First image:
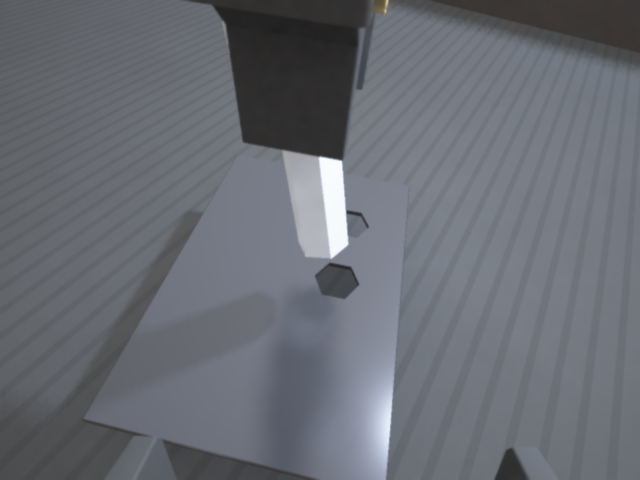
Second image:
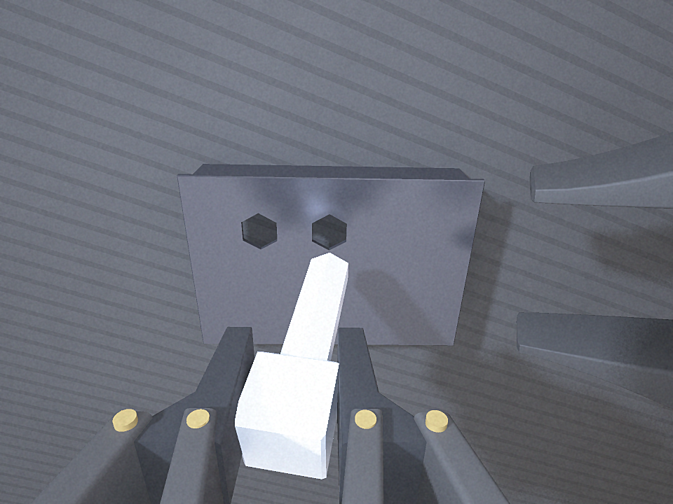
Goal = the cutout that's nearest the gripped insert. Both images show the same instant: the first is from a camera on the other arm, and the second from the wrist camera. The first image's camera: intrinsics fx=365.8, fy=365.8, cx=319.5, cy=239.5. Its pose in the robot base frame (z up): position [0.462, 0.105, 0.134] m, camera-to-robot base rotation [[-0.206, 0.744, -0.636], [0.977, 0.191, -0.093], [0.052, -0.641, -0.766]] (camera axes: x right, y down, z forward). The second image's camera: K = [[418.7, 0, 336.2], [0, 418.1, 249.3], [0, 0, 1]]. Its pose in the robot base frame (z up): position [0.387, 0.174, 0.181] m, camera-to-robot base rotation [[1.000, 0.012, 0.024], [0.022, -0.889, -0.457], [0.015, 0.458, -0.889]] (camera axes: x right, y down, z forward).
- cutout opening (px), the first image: x=336, y=280
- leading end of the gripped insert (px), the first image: x=323, y=243
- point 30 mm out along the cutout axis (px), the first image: x=345, y=224
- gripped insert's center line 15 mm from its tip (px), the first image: x=317, y=203
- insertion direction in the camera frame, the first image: [-0.05, 0.64, 0.77]
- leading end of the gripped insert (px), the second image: x=329, y=269
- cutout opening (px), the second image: x=329, y=232
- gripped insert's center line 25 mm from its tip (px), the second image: x=316, y=317
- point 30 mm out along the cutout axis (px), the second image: x=329, y=268
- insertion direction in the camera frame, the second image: [-0.02, -0.46, 0.89]
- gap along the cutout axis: 19.5 mm
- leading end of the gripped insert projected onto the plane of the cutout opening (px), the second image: x=329, y=246
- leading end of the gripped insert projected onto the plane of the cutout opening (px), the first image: x=319, y=277
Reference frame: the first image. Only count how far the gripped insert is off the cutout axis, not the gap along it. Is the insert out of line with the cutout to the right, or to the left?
left
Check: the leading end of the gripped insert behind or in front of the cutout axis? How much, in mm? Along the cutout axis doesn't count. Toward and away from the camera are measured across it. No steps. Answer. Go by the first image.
0.3 mm behind
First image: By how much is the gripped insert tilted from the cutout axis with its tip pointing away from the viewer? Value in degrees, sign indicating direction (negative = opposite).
-11
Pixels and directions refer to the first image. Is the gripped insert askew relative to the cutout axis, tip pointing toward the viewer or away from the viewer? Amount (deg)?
11° toward
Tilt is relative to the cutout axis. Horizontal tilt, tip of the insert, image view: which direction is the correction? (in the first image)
Left
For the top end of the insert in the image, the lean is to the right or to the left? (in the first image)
left
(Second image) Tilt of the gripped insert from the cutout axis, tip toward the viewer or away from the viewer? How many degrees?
11° toward
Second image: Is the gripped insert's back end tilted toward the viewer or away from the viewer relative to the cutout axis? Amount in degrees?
11° away
